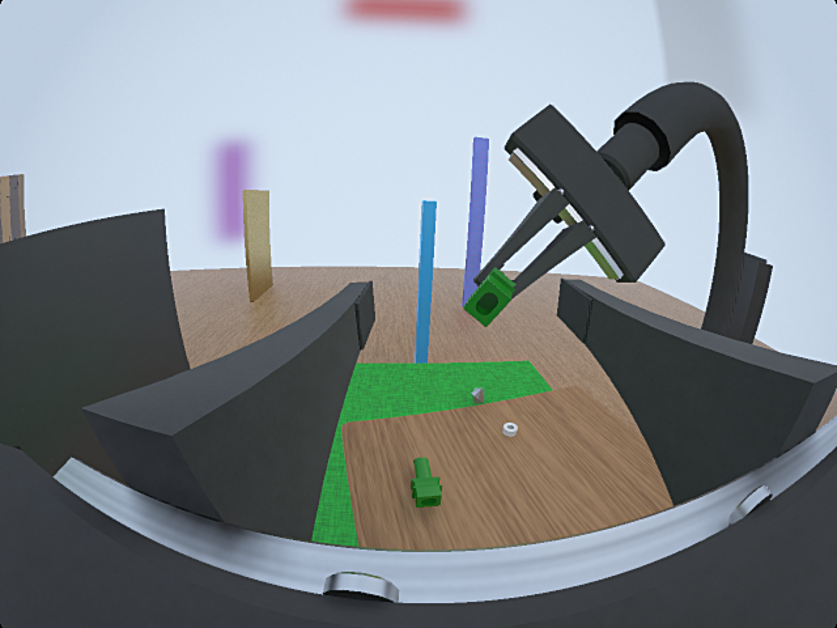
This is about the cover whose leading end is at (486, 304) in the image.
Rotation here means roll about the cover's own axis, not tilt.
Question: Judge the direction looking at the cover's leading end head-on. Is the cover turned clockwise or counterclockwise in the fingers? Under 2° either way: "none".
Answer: counterclockwise

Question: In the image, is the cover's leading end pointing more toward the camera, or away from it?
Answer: toward

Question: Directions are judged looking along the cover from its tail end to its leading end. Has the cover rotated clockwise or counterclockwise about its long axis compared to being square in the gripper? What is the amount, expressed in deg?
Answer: clockwise, 9°
